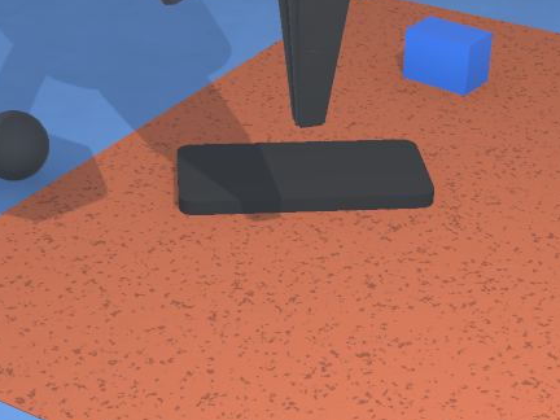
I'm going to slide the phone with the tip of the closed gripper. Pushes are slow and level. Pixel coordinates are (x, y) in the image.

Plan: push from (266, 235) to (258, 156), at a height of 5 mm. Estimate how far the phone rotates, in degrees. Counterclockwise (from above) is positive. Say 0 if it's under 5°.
-39

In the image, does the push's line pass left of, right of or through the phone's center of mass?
Left of it

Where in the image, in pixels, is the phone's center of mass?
(302, 175)
